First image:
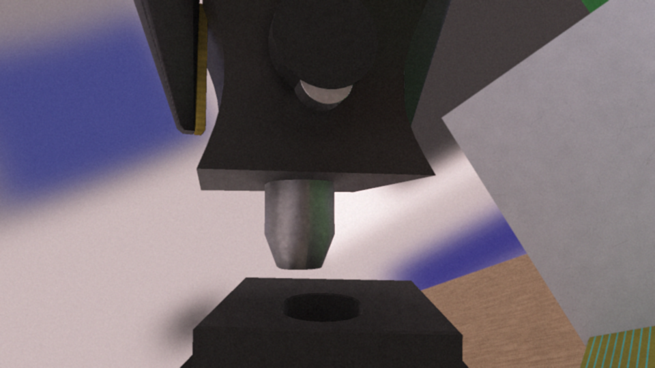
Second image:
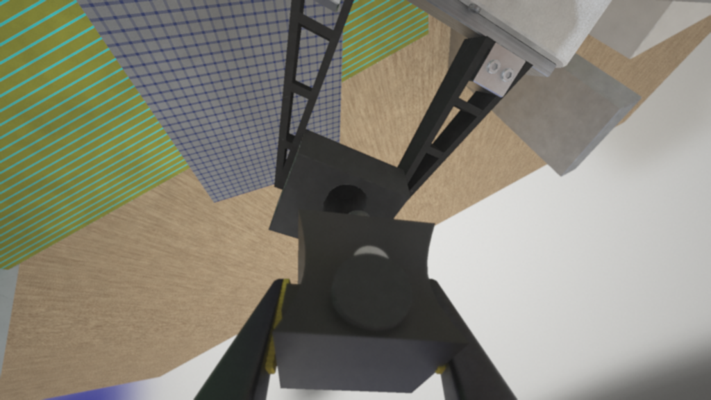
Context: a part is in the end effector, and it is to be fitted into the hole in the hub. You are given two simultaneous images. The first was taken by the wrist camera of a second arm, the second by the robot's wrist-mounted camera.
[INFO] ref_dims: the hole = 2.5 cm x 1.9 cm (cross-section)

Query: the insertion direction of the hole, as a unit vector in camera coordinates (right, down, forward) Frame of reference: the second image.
[0.00, -0.63, 0.78]

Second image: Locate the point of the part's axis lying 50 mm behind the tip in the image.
(358, 335)

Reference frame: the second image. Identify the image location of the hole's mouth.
(344, 205)

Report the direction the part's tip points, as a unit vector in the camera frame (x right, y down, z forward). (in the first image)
[0.01, 1.00, -0.09]

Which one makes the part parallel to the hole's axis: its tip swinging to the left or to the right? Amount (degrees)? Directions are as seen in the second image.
left, 0.1 degrees

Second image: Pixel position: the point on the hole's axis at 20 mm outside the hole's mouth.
(343, 236)

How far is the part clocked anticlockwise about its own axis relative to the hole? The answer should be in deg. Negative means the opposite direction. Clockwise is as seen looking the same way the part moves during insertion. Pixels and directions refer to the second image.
16.8

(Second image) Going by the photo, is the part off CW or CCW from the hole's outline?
It's off 16.8° CCW.

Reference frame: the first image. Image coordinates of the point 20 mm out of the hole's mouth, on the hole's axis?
(323, 225)

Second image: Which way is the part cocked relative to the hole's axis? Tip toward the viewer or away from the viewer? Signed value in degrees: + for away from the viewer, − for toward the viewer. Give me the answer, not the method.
-4.1

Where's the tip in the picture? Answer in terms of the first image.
(298, 266)

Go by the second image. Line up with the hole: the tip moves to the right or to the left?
left

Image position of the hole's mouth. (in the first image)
(322, 305)

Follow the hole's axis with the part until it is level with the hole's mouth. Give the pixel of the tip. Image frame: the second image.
(357, 206)

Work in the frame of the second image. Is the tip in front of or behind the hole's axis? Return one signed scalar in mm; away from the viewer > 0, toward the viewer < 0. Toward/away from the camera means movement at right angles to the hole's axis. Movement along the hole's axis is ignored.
0.7

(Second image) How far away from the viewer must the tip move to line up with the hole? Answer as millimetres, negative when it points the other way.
-0.7

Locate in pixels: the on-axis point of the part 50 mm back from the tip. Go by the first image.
(298, 69)

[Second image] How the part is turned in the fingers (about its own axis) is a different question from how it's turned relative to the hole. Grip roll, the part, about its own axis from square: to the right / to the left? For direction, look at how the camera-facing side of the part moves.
right

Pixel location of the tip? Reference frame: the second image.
(357, 221)

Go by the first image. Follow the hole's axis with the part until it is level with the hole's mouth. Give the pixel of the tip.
(297, 307)
